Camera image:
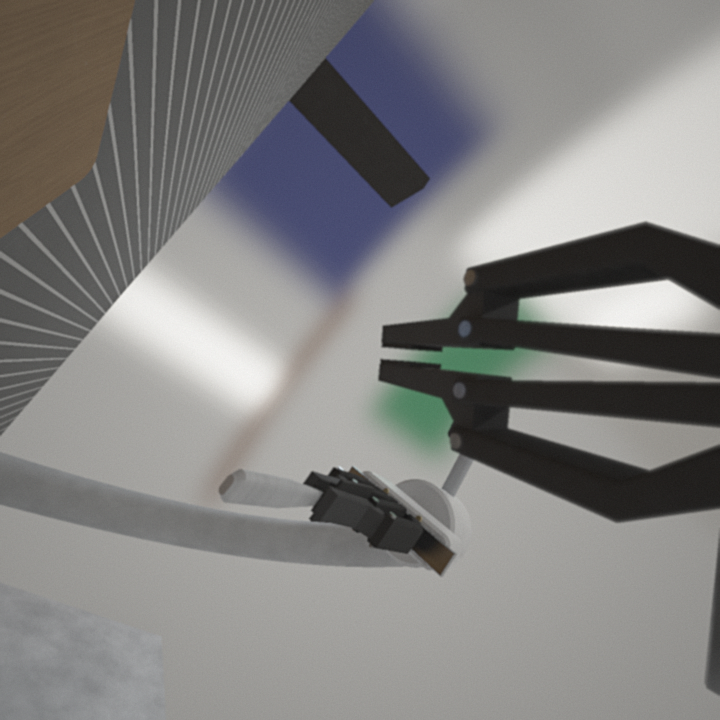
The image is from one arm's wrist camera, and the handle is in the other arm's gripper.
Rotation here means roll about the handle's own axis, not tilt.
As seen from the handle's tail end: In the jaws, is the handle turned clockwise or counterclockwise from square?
Counterclockwise
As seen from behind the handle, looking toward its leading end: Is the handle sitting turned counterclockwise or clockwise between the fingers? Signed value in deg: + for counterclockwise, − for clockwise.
7
